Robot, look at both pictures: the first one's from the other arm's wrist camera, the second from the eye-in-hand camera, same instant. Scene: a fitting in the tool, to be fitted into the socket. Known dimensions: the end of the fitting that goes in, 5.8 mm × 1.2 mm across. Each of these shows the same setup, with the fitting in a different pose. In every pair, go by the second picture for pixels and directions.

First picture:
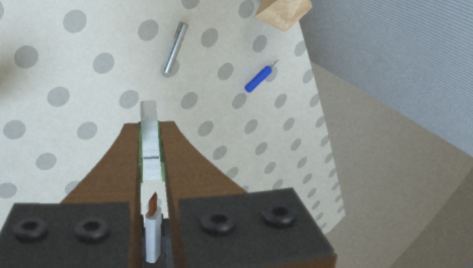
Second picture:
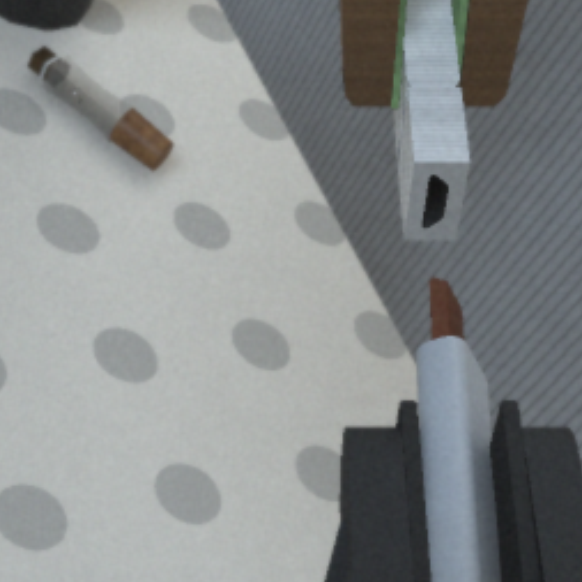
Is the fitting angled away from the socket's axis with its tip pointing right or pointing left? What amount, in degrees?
right, 2 deg
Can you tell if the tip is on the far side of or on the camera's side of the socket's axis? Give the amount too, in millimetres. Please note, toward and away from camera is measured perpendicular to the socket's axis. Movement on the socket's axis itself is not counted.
camera's side, 1.2 mm
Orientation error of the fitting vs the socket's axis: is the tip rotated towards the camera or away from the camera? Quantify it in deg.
away, 5 deg
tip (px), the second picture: (448, 295)
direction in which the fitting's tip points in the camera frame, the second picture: [0.05, -0.81, 0.59]

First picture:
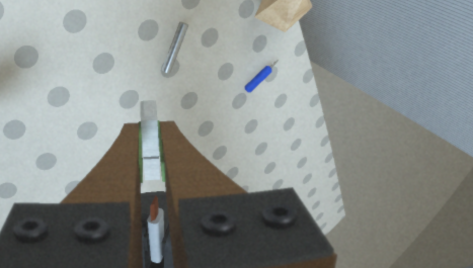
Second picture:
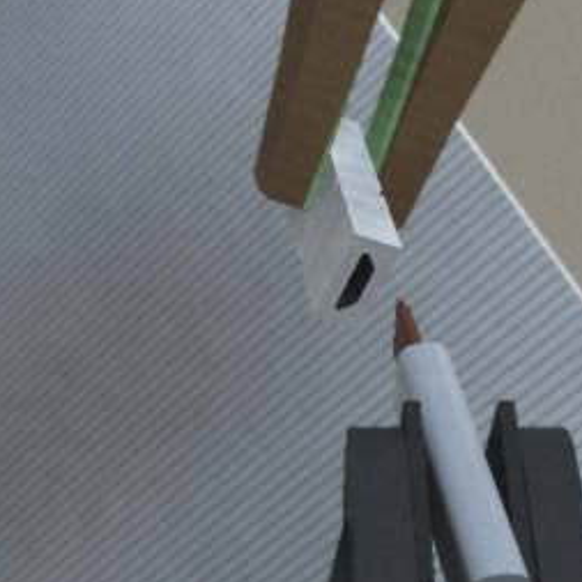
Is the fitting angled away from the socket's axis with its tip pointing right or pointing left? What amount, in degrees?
0 deg
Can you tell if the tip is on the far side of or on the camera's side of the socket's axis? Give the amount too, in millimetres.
camera's side, 2.8 mm
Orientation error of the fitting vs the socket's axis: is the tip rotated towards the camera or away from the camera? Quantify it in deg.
0 deg
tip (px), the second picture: (400, 321)
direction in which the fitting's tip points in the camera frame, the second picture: [-0.11, -0.69, 0.72]

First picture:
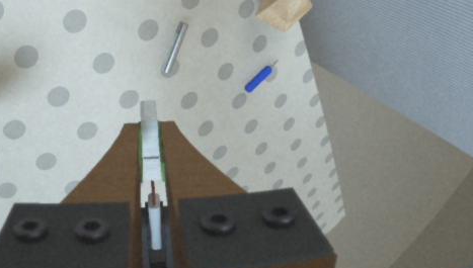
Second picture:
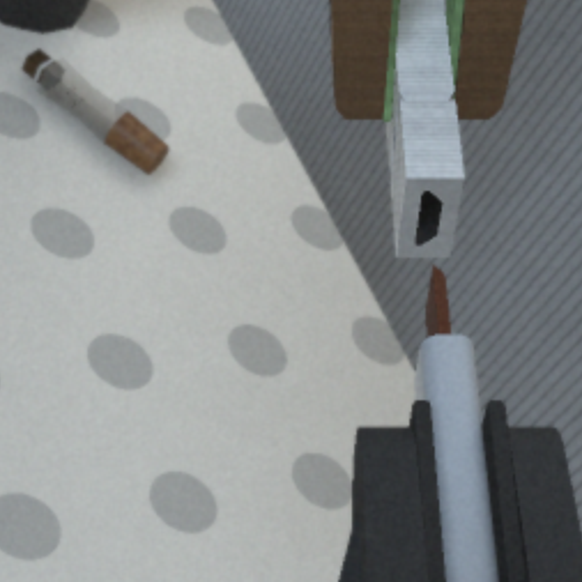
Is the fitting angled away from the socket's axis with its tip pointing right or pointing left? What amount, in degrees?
0 deg
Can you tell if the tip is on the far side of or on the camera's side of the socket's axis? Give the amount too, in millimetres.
0.0 mm
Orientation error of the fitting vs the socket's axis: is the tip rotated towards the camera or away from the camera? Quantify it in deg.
0 deg
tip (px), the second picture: (435, 285)
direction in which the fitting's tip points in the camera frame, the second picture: [0.00, -0.85, 0.52]

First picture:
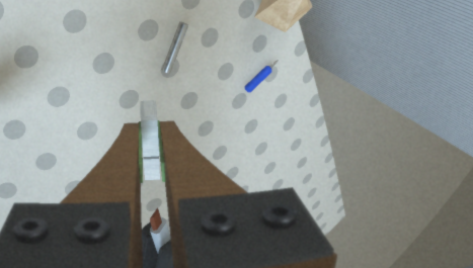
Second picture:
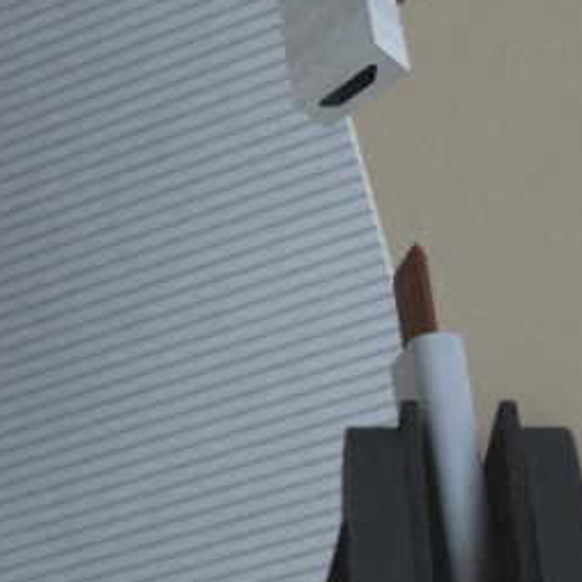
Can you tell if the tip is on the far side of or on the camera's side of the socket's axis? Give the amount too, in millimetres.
camera's side, 1.4 mm
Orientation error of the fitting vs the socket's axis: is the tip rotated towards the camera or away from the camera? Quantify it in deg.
towards, 9 deg
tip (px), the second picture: (409, 258)
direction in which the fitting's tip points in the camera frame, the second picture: [-0.11, -0.95, 0.29]
